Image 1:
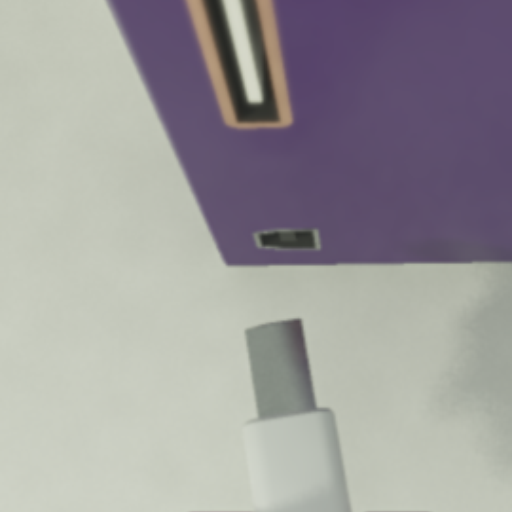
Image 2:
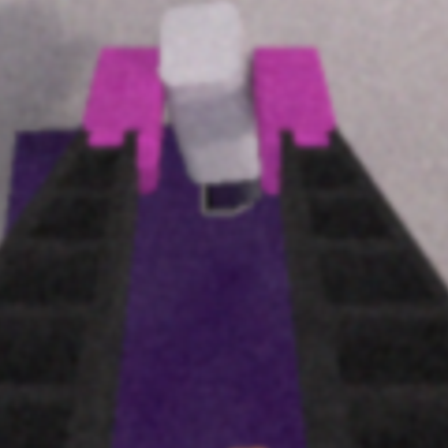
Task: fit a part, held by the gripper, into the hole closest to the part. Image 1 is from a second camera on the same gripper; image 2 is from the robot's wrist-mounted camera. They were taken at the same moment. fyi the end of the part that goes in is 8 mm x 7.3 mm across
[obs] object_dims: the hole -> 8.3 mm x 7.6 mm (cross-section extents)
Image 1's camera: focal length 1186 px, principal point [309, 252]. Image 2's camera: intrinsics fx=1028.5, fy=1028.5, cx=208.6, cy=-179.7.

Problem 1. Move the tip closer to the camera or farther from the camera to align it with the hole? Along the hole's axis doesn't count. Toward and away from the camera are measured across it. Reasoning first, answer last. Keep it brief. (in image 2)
Image 2: tip at [238, 184], hole at [227, 188]
Image 1: tip at [273, 329], hole at [287, 239]
Let g be the gap along the axis, d the offset away from image 2's camera, and s the offset to the right in image 2
s ≈ 1.8 mm
In image 2 it looks 0.7 mm out along the axis: 0.53 g + 0.84 d - 0.01 s = 0.7
In image 1 it looks 11.6 mm out along the axis: 0.96 g + 0.29 d - 0.01 s = 11.6
Solving: g = 14.6 mm, d = -8.4 mm
So: farther
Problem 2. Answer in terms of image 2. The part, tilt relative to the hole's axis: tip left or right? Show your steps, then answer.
Tip at [238, 184]
30 mm back along its center line: [206, 68]
If it were straight, that would be at [242, 60]
The difference has a component of 35.5 px left
At about 7.24 px/mm, that's 35.5 / 7.24 = 4.9 mm
Its back end leans asin(4.9 / 30) = 9° that way, so its tip points right
So: right
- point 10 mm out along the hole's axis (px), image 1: [286, 309]
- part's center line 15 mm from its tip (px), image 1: [292, 445]
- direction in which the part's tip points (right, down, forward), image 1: [-0.16, -0.94, 0.31]
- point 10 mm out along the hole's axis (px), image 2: [227, 154]
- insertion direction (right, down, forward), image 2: [0.00, 0.79, 0.62]
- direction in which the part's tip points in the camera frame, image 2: [0.16, 0.76, 0.63]
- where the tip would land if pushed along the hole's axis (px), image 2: [236, 235]
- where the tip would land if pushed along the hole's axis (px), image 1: [274, 220]
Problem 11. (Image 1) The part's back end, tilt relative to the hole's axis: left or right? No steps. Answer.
right
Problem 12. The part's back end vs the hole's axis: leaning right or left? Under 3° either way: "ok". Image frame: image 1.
right
